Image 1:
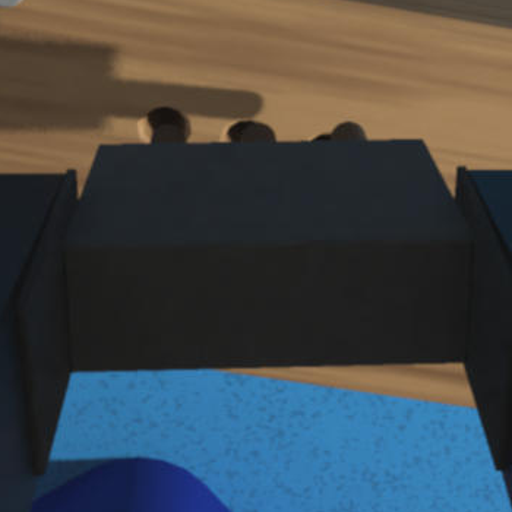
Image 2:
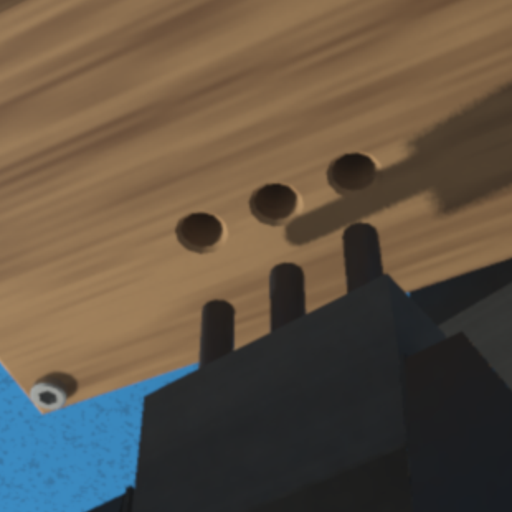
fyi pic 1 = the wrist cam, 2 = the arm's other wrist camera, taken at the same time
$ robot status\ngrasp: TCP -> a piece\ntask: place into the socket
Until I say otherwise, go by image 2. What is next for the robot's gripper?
Tilt the piece's back end 3 degrees left and 6 degrees toward the camera, pivoting on its leading end. Roll it 11 degrees clockwise, as seen from its back end. Move the piece 2 mm left and 5 mm toward the camera. Then push it straight in.
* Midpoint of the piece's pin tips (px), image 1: x=258, y=139
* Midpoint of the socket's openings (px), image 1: x=246, y=141
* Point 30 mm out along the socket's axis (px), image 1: x=242, y=270
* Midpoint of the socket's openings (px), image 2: x=276, y=204
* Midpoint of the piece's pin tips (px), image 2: x=286, y=274
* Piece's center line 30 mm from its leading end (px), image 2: x=292, y=457
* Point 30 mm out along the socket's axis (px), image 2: x=267, y=347
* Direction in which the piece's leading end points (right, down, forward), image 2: [0.03, -0.64, 0.77]
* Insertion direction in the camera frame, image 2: [0.08, -0.56, 0.83]
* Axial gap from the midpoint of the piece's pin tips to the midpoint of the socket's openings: 9 mm
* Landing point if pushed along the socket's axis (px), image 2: x=288, y=235
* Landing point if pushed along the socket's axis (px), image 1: x=258, y=108
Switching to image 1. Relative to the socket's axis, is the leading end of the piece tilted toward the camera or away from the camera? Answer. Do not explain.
Away
